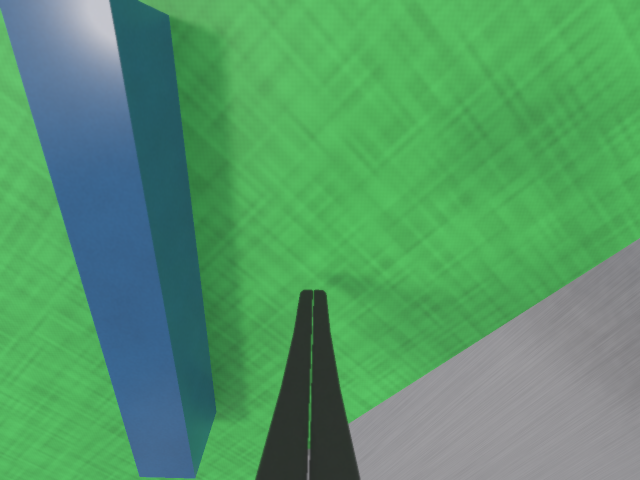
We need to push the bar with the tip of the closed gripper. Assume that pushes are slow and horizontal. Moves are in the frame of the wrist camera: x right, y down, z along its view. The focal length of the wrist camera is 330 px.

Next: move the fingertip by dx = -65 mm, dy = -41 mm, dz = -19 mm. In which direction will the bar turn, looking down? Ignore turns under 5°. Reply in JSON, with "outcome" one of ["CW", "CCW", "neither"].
{"outcome": "CCW"}
